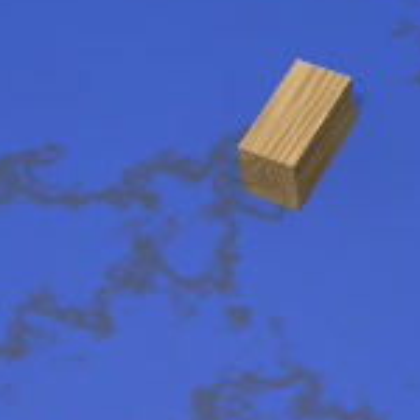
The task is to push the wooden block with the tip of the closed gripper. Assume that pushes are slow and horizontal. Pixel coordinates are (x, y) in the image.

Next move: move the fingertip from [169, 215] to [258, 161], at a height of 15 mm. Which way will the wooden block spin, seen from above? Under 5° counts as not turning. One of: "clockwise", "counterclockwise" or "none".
none
